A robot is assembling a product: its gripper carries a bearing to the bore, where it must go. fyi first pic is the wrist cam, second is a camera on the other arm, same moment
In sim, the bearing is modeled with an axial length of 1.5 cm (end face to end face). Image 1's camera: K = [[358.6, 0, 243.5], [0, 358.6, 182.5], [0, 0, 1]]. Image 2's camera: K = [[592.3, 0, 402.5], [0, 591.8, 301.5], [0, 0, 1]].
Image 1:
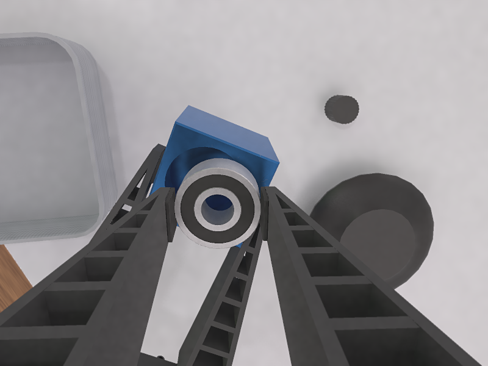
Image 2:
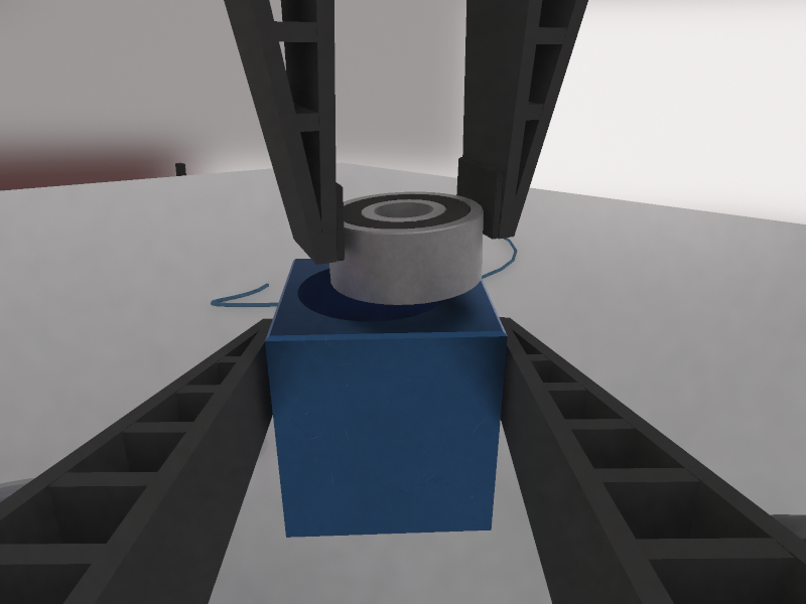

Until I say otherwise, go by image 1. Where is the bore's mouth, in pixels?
x=204, y=185
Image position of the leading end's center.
x=219, y=196
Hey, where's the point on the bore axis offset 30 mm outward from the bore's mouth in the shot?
x=199, y=213
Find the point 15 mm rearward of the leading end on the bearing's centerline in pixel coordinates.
x=217, y=209
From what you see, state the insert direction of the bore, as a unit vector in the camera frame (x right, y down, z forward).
[-0.04, -0.33, 0.94]
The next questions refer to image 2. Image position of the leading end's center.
x=406, y=274
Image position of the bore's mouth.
x=373, y=288
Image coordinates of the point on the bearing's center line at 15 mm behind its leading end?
x=403, y=210
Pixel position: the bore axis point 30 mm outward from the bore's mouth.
x=370, y=159
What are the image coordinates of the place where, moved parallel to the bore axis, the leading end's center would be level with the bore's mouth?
x=406, y=289
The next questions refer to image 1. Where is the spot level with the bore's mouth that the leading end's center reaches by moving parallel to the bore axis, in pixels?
x=220, y=193
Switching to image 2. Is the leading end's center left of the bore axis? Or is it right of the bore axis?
Right
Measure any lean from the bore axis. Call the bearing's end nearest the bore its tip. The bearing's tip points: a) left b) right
b
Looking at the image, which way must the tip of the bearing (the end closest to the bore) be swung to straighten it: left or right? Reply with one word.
left
